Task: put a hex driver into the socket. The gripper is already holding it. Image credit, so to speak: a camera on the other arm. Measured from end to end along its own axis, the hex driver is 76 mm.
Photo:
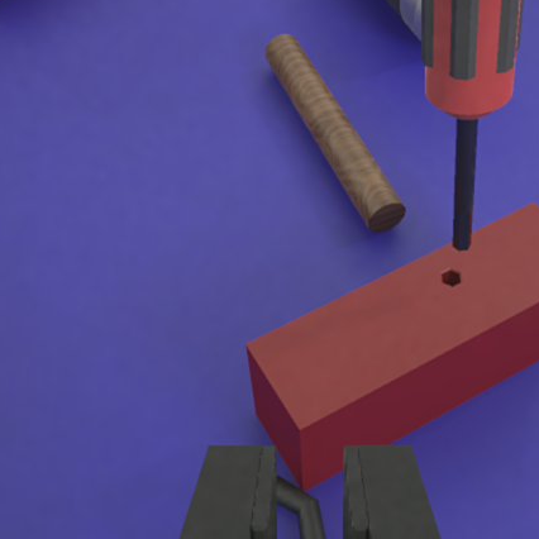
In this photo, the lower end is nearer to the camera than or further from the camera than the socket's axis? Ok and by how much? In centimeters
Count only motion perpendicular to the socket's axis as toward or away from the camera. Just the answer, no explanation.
0.03 cm further

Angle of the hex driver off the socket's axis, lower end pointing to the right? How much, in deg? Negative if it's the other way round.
7

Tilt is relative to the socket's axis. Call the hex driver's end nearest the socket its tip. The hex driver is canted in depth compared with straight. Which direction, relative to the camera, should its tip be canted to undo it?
Away from the camera

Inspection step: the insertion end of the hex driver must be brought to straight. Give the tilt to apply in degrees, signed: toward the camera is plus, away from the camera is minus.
-9°
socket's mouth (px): (451, 277)
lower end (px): (461, 246)
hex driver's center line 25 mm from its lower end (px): (466, 143)
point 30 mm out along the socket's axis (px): (471, 181)
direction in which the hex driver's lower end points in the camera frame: [0.09, 0.71, 0.70]
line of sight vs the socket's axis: 37°
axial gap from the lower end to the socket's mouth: 1.05 cm
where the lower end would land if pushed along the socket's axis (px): (455, 276)
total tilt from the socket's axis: 11°
